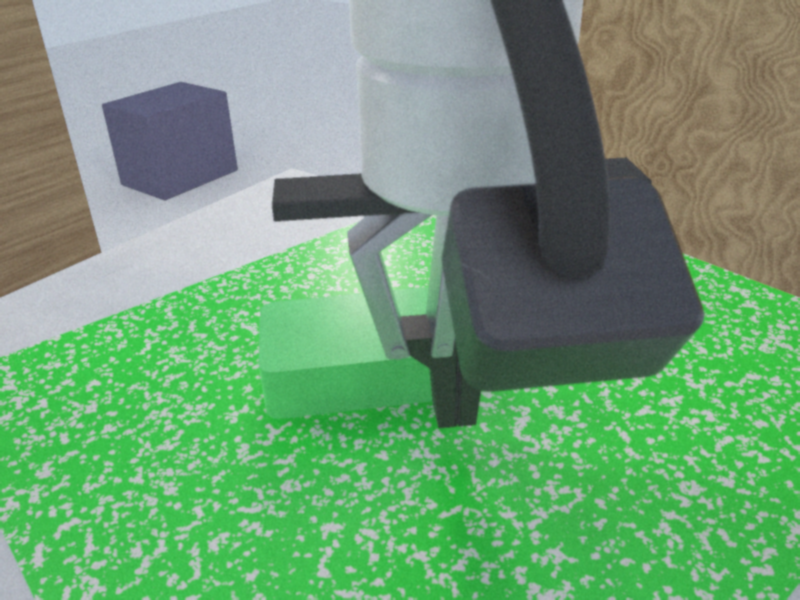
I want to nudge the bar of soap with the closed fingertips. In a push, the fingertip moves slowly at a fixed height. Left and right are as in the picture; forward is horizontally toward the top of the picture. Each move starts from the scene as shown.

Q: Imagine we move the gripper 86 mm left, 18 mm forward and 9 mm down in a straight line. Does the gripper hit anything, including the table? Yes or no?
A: Yes

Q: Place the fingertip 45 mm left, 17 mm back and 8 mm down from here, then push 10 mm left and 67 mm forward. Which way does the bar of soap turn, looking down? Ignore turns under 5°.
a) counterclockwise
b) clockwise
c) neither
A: b

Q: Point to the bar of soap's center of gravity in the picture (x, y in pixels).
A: (357, 348)
